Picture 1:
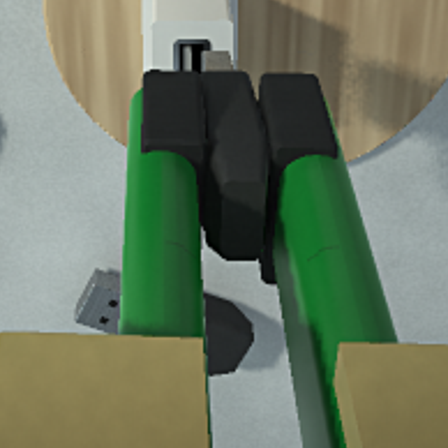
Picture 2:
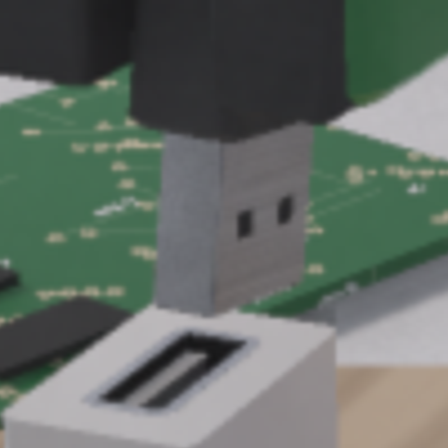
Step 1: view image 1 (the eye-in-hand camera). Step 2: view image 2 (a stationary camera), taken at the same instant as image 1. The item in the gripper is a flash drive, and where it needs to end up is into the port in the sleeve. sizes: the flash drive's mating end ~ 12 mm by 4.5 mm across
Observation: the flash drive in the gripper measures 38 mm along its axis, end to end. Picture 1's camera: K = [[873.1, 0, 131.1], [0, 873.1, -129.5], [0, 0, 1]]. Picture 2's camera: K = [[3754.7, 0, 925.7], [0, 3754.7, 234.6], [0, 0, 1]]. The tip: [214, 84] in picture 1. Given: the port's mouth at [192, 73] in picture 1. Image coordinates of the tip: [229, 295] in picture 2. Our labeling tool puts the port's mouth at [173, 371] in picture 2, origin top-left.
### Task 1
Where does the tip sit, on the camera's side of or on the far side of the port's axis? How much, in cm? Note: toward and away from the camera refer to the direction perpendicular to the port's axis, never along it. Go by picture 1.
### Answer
0.13 cm to the camera's side
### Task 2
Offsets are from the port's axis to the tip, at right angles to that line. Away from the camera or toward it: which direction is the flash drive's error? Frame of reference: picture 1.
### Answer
Toward the camera.
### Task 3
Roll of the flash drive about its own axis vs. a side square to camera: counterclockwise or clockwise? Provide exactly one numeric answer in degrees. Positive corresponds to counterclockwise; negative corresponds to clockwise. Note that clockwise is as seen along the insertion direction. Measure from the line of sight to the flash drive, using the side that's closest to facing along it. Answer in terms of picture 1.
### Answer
-13
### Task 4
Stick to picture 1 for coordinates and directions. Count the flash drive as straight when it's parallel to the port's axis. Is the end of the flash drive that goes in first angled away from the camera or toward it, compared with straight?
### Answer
away
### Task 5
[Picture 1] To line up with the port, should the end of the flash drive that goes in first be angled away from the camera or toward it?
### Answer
toward
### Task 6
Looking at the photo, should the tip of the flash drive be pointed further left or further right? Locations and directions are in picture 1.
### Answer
It should be pointed further right.
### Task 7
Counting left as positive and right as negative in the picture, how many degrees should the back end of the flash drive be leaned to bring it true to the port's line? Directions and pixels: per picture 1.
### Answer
2°
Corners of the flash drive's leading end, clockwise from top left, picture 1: [202, 50], [229, 50], [226, 117], [199, 116]
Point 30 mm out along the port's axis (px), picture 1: [200, 197]
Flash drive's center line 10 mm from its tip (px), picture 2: [239, 146]
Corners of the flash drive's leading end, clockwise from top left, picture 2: [150, 307], [244, 272], [304, 284], [212, 320]
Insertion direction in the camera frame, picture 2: [-0.03, 0.93, 0.36]
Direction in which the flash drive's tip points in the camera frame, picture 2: [-0.11, 0.97, 0.23]
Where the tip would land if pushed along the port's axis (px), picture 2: [232, 369]
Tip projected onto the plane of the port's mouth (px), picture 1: [212, 65]
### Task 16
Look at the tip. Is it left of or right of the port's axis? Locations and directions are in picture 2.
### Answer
Right
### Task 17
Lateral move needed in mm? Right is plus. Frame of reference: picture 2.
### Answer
-3.8 mm
